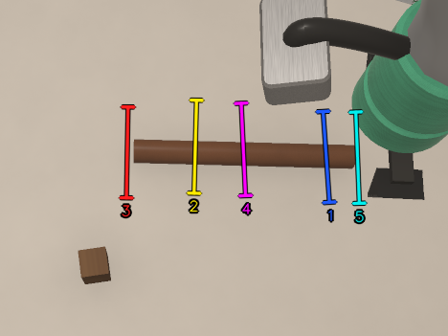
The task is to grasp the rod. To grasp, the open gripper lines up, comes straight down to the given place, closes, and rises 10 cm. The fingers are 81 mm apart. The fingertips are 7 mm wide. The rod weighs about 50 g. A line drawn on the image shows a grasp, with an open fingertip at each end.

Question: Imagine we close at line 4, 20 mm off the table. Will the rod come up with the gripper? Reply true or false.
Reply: false
